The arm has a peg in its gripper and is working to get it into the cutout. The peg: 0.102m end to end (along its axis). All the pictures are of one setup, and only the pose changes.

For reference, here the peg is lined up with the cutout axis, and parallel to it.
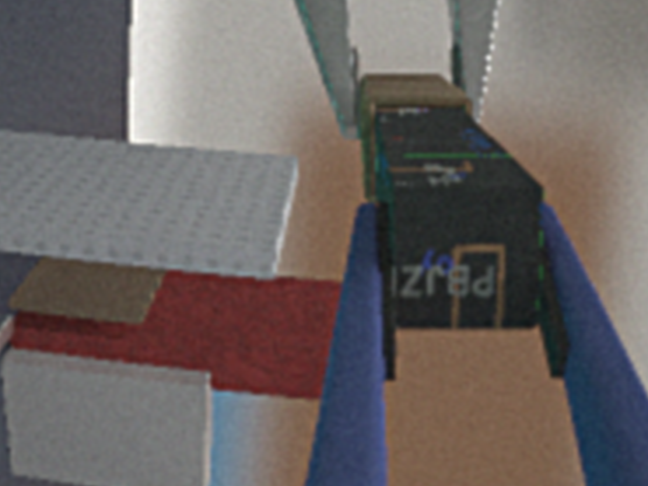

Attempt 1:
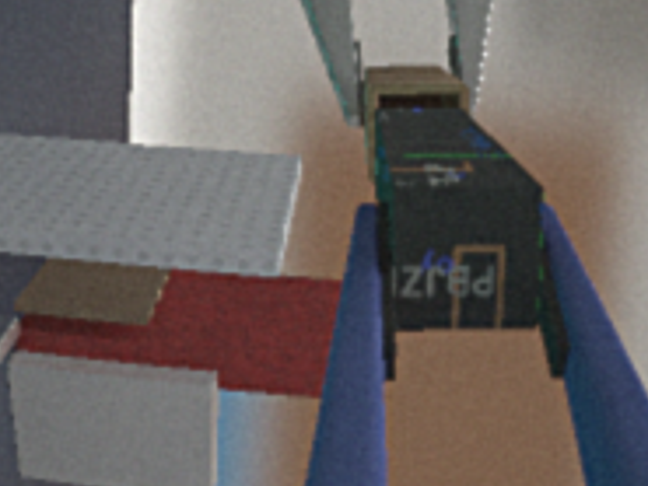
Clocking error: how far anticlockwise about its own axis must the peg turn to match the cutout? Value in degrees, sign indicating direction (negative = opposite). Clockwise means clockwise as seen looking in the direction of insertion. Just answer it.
0.8
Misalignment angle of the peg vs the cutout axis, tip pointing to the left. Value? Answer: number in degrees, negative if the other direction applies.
0.1
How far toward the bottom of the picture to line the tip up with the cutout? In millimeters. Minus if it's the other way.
-1.6
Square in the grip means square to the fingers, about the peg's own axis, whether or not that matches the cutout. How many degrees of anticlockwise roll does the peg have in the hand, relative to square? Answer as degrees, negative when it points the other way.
0.0
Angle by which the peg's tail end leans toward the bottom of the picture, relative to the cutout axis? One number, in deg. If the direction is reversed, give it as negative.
0.1
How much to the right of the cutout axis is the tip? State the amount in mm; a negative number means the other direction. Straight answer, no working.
-1.4
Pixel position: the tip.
(418, 151)
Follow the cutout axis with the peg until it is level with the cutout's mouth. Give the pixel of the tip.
(413, 140)
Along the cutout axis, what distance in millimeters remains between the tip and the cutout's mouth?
Can't tell exactly when looking along the axis: roughly 14 to 40 mm. A side view would help.

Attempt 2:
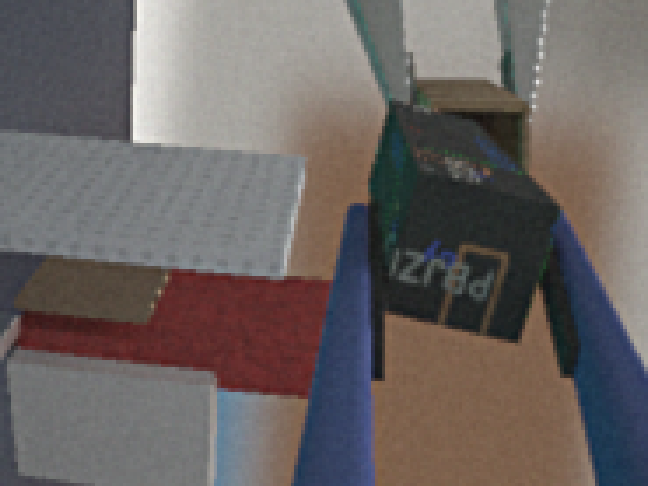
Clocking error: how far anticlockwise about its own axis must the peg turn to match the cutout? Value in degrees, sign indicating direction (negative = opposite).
14.6
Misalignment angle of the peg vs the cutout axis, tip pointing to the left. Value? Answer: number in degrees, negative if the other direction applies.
0.0
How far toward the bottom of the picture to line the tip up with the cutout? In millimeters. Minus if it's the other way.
2.3
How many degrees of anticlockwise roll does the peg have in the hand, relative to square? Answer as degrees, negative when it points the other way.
-14.6
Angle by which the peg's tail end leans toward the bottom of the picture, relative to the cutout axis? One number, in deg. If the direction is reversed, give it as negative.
0.0
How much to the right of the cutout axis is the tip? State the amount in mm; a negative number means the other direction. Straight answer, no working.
-17.1
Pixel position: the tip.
(420, 151)
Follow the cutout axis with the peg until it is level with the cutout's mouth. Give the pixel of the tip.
(417, 143)
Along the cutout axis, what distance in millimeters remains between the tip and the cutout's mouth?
Can't tell exactly when looking along the axis: roughly 8 to 35 mm. A side view would help.

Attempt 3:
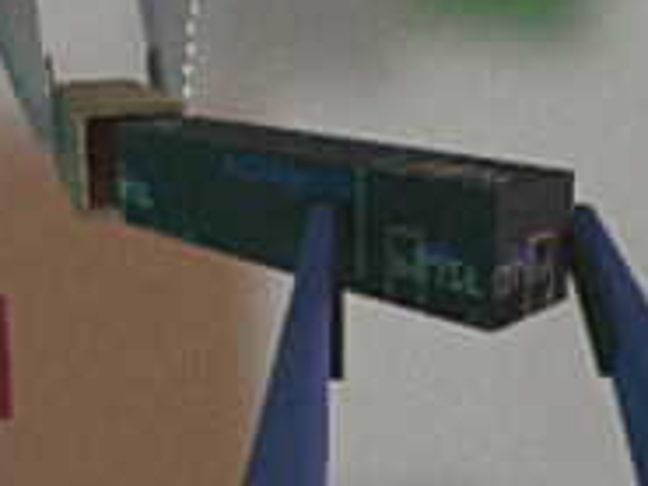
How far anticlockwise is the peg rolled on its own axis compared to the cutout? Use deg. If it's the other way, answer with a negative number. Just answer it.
0.0
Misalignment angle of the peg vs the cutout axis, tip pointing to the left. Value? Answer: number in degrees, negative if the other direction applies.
23.8
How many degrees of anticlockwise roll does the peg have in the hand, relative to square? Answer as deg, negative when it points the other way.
-0.2
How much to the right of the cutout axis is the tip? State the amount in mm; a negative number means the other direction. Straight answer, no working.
4.6
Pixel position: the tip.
(158, 167)
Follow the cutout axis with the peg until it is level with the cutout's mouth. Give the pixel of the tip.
(149, 159)
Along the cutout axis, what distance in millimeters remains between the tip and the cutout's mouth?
Can't tell exactly when looking along the axis: roughly 7 to 31 mm. A side view would help.

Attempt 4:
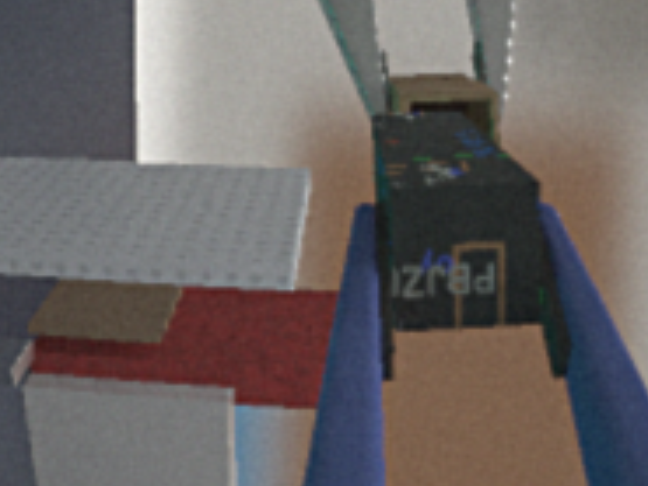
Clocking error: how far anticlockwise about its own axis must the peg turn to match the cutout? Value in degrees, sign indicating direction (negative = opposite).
0.4
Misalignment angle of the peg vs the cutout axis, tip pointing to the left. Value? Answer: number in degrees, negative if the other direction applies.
0.4
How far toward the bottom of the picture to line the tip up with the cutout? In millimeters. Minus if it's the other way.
-1.0
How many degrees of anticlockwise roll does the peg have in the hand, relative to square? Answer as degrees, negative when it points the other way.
2.5
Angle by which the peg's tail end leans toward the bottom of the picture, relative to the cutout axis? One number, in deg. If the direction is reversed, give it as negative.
-0.1
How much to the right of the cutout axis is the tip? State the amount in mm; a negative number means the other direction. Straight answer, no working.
-11.0
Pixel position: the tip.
(416, 156)
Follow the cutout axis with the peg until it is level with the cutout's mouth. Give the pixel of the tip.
(411, 144)
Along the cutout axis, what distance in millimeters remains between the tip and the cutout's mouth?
Can't tell exactly when looking along the axis: roughly 16 to 43 mm. A side view would help.
